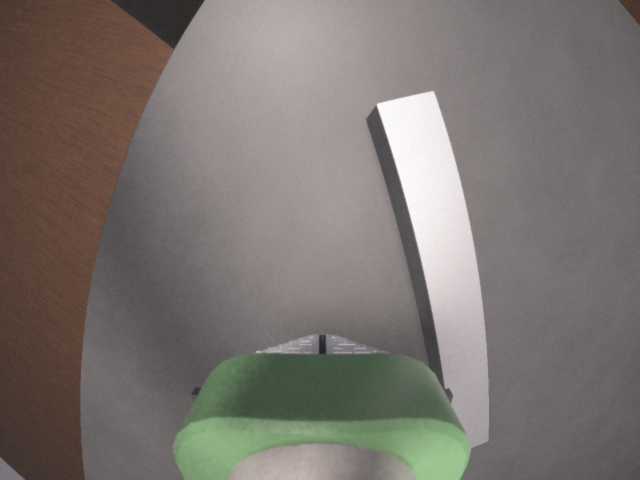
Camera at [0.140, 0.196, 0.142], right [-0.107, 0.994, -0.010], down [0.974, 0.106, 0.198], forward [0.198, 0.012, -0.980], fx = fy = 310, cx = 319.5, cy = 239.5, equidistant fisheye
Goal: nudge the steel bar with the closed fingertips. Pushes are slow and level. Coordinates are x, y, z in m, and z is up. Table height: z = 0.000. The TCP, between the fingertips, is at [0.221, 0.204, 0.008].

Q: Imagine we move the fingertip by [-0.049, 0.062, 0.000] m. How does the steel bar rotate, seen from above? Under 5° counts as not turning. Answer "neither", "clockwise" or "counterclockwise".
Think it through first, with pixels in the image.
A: The push goes from [322, 346] to [461, 264].
In the image, it goes mostly right.
The center of mass is at [447, 307]. Projected to the push's height, it's at [442, 301].
The push's line passes above the center of mass.
Pushing right, above the center of mass, turns it clockwise.
Answer: clockwise
